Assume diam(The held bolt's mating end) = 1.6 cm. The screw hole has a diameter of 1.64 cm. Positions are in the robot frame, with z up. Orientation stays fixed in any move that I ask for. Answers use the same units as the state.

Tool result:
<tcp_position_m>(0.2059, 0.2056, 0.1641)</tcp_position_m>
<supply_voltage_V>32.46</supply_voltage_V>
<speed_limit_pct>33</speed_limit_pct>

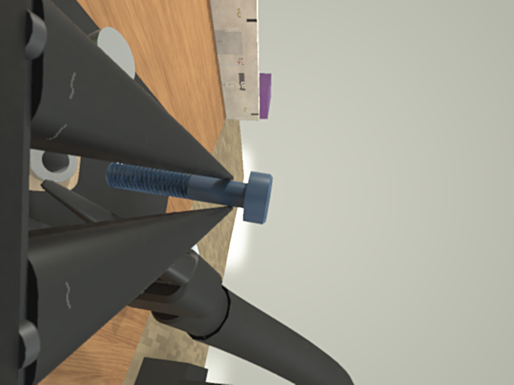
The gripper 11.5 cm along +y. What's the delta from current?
(0.0000, 0.1150, 0.0000)
